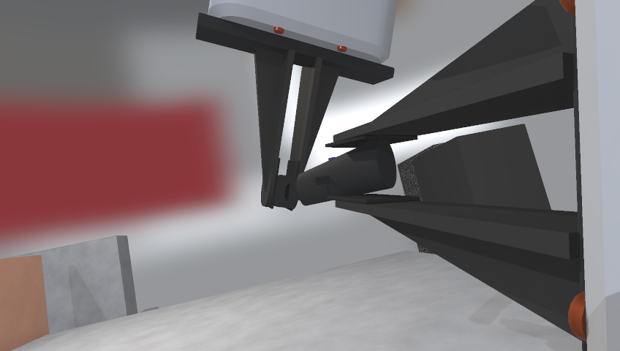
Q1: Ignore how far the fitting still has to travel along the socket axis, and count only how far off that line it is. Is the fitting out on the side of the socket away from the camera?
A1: Yes

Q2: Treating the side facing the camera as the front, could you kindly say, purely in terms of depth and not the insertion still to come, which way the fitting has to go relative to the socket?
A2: Toward the front

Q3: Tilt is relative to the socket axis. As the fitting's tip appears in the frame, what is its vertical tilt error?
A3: Tip tilted down

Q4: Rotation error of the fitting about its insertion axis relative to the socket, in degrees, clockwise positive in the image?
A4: -14

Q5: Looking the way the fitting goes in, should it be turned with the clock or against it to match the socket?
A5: With it

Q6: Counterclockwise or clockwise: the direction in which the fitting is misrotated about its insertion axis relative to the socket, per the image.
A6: counterclockwise
